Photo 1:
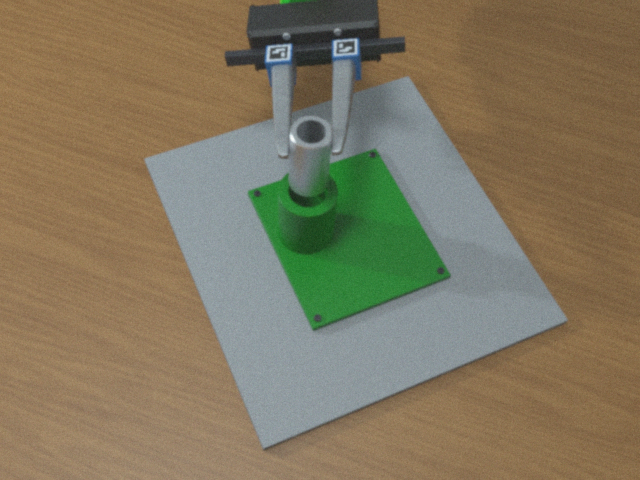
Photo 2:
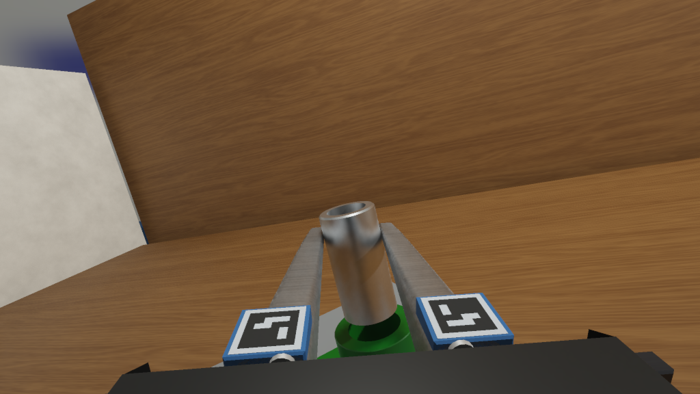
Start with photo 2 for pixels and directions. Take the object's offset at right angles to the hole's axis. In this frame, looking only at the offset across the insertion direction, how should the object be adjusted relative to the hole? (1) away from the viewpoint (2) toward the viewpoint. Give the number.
1
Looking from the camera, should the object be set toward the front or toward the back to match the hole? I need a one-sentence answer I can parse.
It should be set toward the back.
